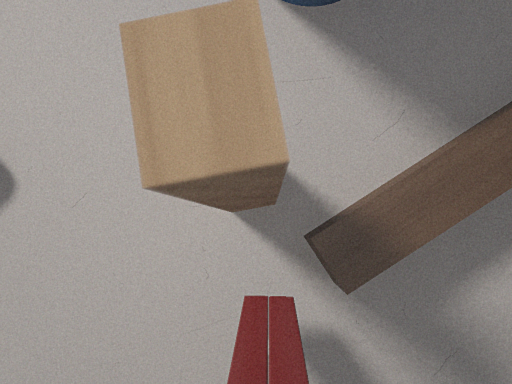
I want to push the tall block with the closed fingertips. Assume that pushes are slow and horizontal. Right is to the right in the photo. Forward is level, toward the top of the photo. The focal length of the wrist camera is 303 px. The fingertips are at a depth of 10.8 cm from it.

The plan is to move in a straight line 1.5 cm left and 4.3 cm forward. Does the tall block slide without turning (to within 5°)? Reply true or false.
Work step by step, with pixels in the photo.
The push goes from (268, 307) to (227, 186).
In the photo, it goes mostly up.
The center of mass is at (238, 161). Projected to the push's height, it's at (246, 177).
The push's line passes left of the center of mass.
Pushing up, left of the center of mass, turns it clockwise.
Answer: false
